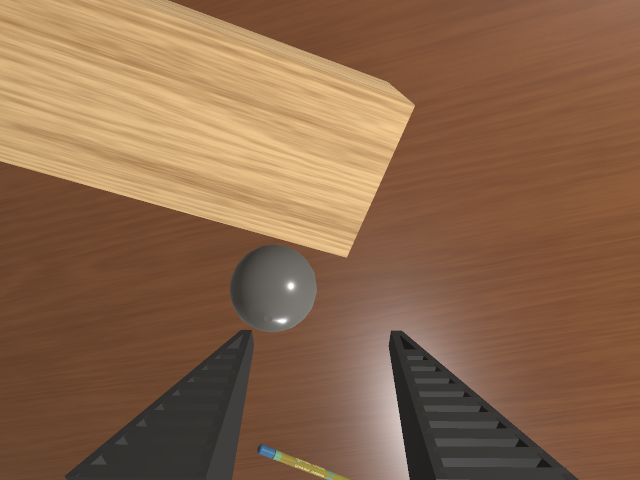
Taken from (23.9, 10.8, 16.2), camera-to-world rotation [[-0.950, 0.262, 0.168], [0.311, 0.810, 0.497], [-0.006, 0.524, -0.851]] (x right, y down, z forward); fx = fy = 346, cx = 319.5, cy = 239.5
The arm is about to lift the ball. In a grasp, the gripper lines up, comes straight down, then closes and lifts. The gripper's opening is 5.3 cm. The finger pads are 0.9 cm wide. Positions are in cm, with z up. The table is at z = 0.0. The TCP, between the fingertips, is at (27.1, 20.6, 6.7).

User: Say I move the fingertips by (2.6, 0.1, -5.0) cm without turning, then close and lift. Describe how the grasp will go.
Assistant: It's held firmly, and lifts cleanly.

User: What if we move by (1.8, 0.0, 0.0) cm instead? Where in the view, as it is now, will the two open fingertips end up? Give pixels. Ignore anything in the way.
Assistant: (210, 347) and (344, 348)

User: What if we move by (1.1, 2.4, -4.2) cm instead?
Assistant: (265, 312) and (365, 313)

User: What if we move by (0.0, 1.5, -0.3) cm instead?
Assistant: (268, 355) and (396, 356)
